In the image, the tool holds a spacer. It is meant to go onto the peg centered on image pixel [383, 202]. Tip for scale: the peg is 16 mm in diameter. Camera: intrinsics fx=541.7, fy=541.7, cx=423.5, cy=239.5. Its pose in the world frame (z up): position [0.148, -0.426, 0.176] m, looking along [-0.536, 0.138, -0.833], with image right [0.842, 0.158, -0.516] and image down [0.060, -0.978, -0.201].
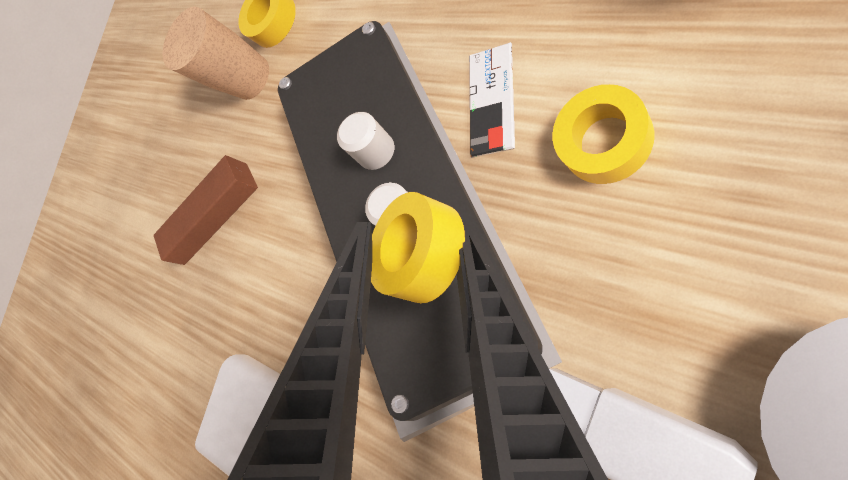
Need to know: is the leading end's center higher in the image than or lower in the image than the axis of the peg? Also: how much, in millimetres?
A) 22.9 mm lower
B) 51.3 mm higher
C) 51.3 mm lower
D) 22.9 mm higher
A
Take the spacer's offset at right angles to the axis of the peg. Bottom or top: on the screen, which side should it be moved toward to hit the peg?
top
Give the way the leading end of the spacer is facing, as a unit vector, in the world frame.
[0.35, -0.06, -0.94]
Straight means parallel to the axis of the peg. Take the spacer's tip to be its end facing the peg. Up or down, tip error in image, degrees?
Down 4°
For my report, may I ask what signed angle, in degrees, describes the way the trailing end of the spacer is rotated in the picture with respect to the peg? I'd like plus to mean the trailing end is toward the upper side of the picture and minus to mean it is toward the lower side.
+4°
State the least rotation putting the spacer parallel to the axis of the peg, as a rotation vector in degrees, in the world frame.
[-2, 29, -3]
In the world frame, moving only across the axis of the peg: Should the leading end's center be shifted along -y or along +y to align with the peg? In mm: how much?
+y, 18.0 mm
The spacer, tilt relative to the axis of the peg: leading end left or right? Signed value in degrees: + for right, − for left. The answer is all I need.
29
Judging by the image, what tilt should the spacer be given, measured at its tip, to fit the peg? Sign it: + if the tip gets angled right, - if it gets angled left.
-29°
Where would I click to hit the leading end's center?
(430, 253)
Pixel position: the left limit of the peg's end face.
(367, 204)
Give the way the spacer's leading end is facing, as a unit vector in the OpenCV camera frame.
[0.77, 0.27, 0.58]
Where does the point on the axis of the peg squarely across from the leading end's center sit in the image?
(370, 191)
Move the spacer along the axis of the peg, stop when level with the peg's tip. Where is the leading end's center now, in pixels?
(441, 262)
